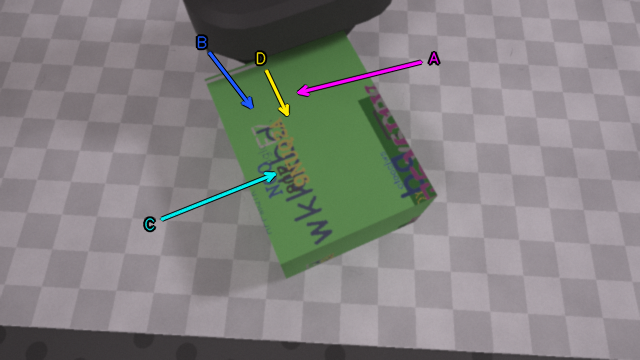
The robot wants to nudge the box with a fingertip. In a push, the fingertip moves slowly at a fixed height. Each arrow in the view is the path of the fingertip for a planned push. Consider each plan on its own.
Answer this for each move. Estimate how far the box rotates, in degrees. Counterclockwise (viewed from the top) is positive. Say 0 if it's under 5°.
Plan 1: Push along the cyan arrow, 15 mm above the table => 0
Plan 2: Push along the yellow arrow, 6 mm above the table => 0
